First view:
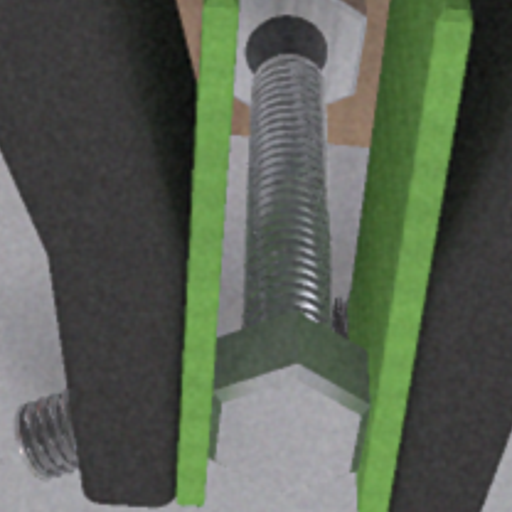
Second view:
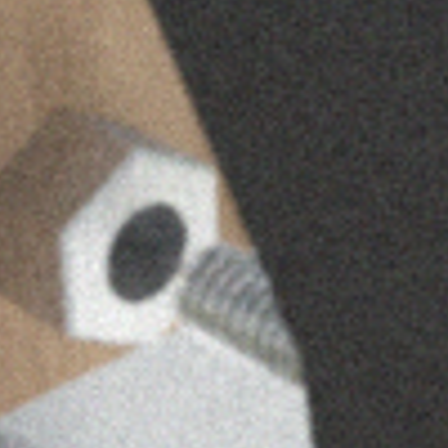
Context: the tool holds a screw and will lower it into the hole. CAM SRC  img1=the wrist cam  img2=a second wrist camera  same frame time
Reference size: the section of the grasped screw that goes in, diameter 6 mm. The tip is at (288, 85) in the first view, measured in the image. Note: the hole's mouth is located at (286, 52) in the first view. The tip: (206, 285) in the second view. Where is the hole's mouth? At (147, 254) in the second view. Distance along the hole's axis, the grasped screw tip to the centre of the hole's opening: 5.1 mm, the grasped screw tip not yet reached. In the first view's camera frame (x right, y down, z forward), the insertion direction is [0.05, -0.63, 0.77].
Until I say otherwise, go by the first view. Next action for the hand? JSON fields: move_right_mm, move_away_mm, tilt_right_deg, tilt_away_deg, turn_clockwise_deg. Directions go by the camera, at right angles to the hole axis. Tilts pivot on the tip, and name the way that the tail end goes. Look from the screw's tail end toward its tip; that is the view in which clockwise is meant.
{"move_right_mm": -0.2, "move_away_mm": -0.1, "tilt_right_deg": 0, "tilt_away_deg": 0, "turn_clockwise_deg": 0}
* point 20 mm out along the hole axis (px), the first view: (286, 189)
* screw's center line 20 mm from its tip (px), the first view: (287, 233)
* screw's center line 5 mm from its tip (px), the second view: (264, 318)
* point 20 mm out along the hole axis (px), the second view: (384, 385)
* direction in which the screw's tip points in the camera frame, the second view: [-0.76, -0.44, 0.48]
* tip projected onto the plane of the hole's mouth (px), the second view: (149, 254)
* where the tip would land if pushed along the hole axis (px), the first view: (288, 53)
